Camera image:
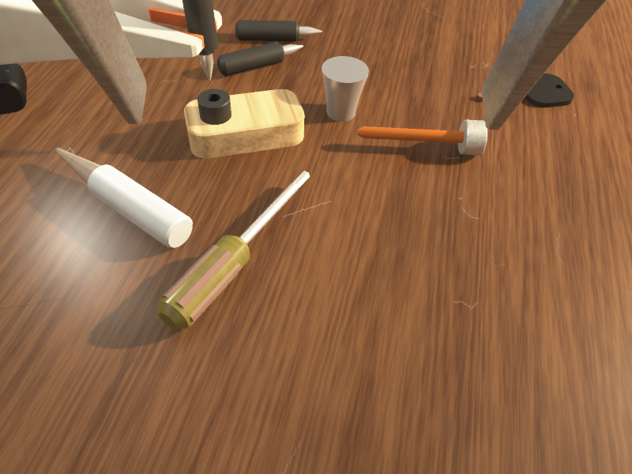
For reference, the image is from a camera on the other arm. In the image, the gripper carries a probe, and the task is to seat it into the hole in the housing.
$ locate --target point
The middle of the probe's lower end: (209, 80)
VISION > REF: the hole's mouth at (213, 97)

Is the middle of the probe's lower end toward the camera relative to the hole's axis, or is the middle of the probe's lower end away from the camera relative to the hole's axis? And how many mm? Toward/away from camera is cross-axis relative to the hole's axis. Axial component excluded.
Toward, 4 mm

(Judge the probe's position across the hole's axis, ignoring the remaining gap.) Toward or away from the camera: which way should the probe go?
Away from the camera

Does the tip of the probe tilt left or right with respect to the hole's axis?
Right

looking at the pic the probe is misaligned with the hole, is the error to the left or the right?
to the left
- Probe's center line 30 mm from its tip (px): (199, 16)
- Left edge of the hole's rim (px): (207, 98)
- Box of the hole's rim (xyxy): [207, 93, 220, 101]
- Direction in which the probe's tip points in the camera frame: [-0.01, 0.67, 0.74]

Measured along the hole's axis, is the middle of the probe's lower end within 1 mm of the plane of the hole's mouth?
No
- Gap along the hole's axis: 12 mm
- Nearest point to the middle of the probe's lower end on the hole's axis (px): (210, 75)
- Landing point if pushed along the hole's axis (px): (212, 102)
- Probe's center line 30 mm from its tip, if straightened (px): (202, 17)
